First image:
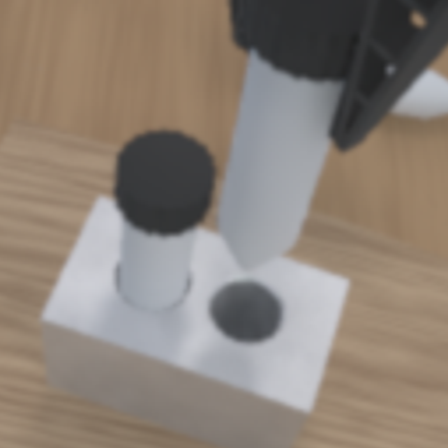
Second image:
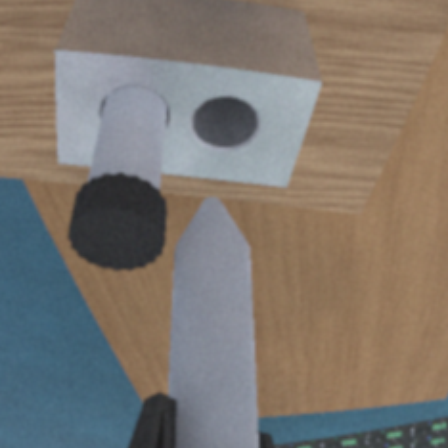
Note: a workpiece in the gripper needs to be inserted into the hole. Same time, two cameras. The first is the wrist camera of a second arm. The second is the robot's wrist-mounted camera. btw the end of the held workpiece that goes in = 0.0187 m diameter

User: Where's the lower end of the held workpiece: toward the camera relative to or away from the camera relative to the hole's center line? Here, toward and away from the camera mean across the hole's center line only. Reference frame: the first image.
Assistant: toward
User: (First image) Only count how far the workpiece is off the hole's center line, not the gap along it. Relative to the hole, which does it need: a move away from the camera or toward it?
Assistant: away
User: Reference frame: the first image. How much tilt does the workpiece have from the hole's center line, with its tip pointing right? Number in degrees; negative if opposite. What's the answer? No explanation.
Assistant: 0.0
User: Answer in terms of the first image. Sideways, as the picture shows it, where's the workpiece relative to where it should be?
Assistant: Too far left
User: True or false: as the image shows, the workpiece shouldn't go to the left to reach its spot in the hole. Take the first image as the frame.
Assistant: True
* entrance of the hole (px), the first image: (247, 309)
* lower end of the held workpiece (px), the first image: (247, 263)
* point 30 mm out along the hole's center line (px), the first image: (265, 249)
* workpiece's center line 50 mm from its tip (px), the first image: (284, 129)
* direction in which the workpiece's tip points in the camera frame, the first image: [-0.02, 0.40, 0.92]
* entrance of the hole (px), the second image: (225, 124)
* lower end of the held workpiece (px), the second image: (212, 203)
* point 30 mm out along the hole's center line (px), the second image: (226, 197)
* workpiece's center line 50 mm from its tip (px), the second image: (212, 371)
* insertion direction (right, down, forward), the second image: [0.00, -0.77, 0.64]
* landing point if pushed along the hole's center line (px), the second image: (212, 135)
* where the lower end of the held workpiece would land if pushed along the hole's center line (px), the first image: (231, 319)
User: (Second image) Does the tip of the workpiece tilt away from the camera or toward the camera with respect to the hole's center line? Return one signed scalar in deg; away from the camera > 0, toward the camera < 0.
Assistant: 0.0
